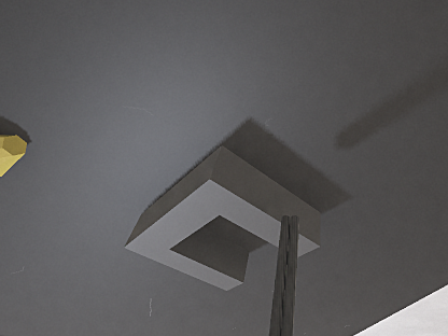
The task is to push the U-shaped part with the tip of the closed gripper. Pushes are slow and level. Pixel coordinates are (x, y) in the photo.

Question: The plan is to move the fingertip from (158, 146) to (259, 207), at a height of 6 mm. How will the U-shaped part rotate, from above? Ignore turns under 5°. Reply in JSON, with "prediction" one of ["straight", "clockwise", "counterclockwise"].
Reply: {"prediction": "clockwise"}
